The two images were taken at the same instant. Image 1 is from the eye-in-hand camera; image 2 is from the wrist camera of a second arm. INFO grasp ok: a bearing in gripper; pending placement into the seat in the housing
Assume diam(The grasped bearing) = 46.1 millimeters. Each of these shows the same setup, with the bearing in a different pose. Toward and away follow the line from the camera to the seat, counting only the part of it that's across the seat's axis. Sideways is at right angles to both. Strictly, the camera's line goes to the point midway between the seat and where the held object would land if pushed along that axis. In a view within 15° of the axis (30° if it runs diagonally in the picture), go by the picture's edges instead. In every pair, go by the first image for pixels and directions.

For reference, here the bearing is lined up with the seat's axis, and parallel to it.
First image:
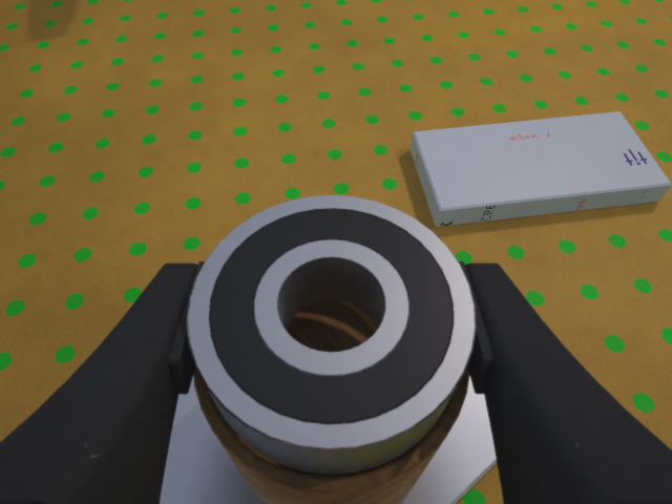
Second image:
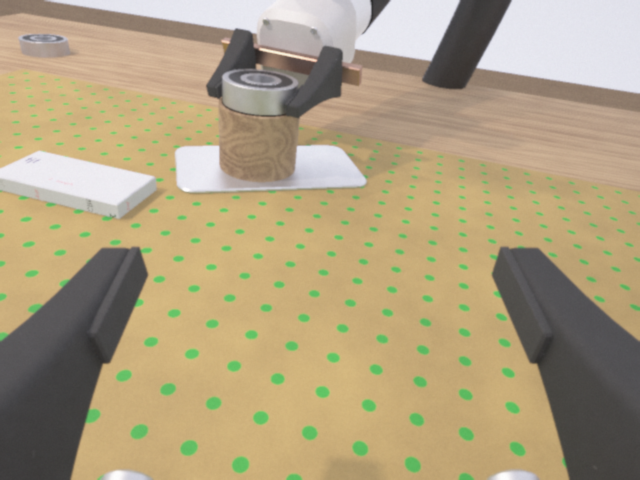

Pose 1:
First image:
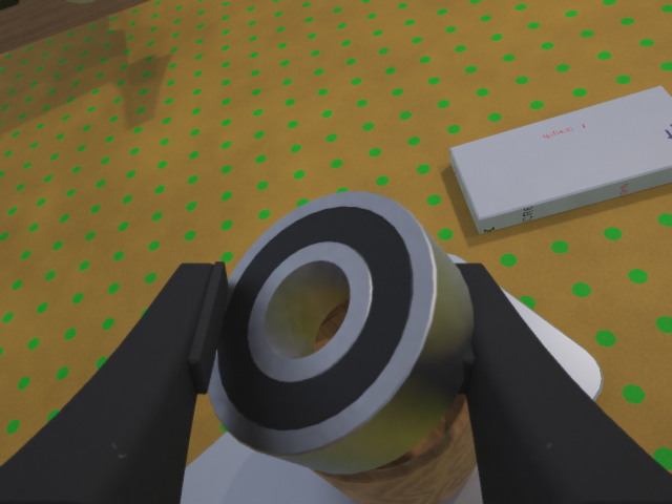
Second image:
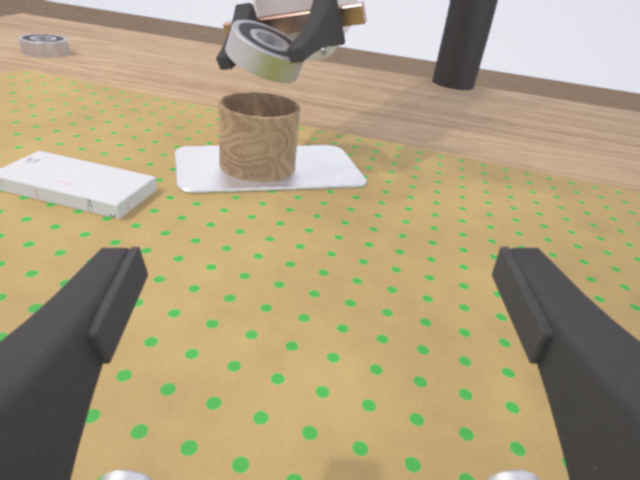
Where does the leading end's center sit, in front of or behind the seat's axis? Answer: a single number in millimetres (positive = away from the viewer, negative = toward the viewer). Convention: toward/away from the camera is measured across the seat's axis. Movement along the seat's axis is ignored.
-6.2
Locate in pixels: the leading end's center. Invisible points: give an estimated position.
(352, 339)
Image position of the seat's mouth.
(365, 361)

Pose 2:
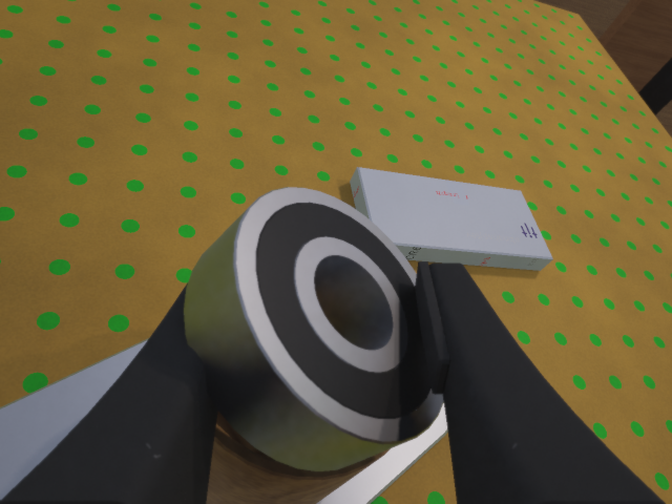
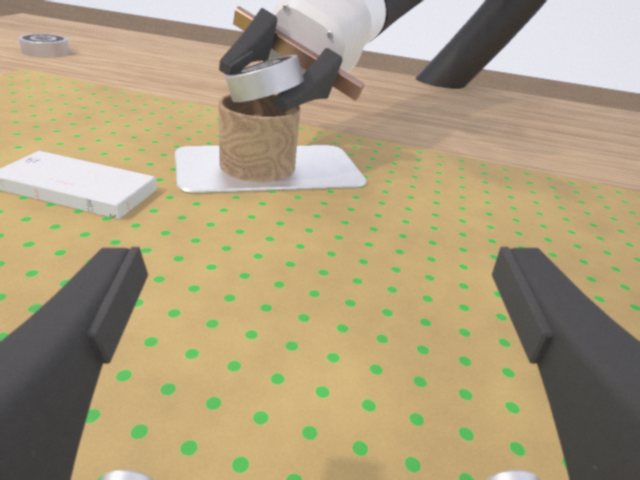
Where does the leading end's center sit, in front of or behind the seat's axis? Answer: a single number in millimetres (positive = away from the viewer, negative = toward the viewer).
-4.8
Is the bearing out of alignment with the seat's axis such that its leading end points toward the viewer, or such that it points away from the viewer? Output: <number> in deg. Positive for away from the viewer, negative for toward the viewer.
-13
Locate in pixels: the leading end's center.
(301, 337)
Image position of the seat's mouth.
(305, 343)

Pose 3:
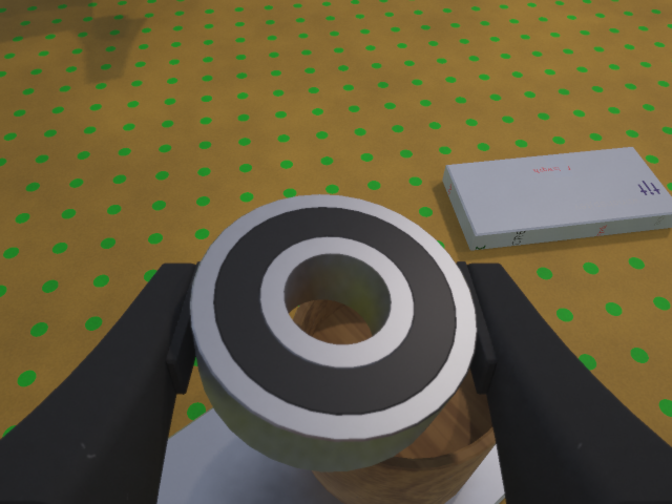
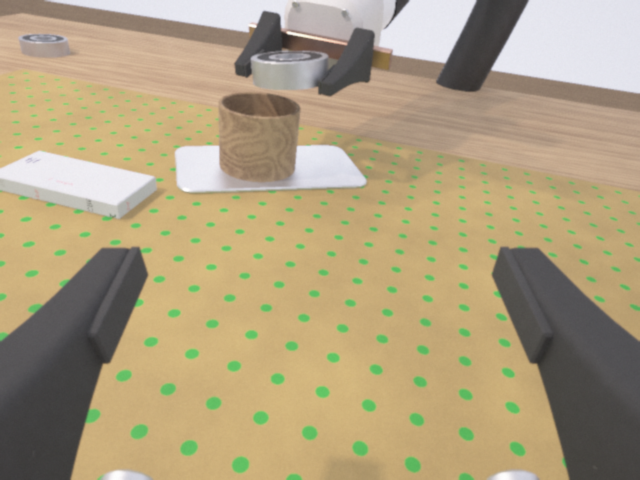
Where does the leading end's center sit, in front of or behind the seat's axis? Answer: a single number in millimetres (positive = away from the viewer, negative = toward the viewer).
-9.5
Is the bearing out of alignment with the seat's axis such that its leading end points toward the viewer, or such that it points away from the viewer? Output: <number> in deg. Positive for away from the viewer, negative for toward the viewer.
-1
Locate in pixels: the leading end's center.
(326, 339)
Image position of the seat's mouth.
(405, 346)

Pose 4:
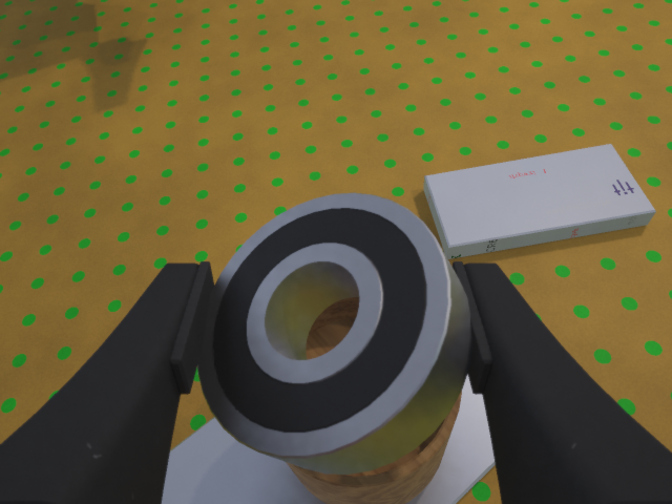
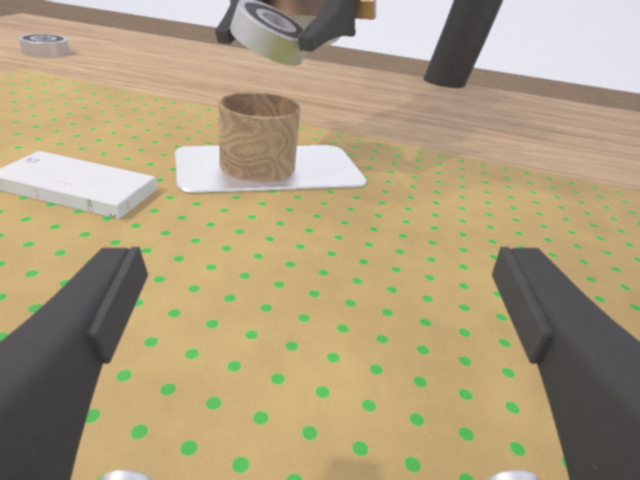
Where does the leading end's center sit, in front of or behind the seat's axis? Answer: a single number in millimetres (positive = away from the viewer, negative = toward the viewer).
-6.5
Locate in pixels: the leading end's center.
(347, 340)
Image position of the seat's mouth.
(356, 375)
